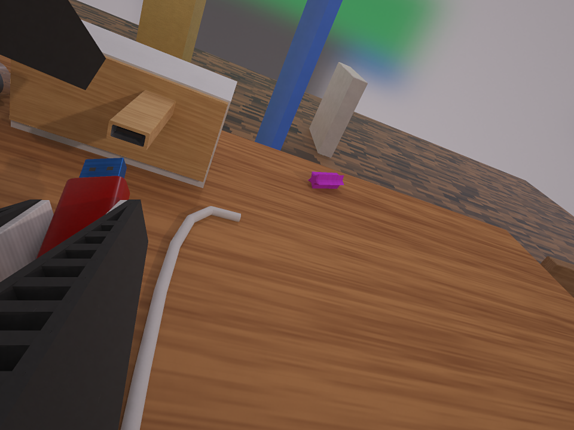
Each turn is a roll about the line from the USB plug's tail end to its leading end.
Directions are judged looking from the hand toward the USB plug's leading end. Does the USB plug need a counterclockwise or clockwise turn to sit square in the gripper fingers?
counterclockwise
